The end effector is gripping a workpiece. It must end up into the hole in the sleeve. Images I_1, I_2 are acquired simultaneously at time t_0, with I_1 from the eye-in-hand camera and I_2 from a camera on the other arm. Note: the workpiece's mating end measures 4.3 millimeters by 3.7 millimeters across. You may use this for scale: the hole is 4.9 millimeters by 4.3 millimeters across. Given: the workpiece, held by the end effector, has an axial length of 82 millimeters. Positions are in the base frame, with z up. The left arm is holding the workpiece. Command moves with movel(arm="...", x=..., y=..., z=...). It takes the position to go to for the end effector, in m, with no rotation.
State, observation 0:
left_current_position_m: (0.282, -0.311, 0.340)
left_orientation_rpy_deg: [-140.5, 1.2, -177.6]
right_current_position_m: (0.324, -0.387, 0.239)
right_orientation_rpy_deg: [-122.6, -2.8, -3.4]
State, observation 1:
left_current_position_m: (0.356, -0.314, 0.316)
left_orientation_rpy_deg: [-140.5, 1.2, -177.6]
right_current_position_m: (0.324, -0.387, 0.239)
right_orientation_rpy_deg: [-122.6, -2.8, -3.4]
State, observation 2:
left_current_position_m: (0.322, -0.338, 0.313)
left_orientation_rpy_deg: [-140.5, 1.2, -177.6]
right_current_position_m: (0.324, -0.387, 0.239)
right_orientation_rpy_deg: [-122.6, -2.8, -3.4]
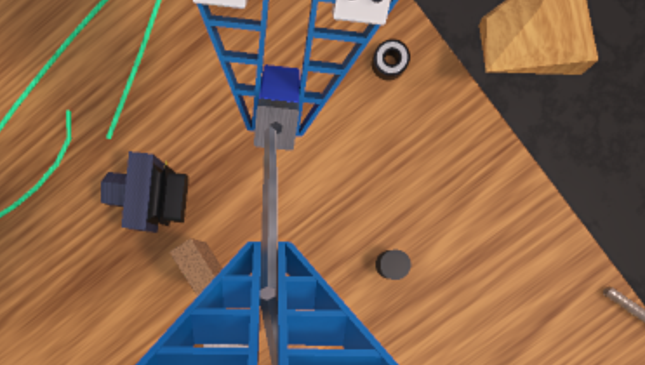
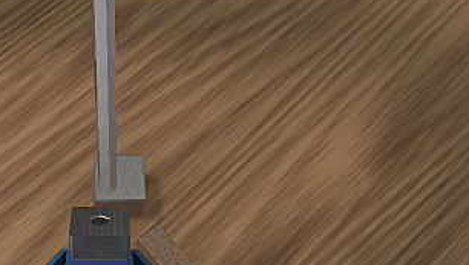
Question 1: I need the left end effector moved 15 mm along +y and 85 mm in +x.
movel(arm="left", x=0.407, y=-0.323, z=0.313)
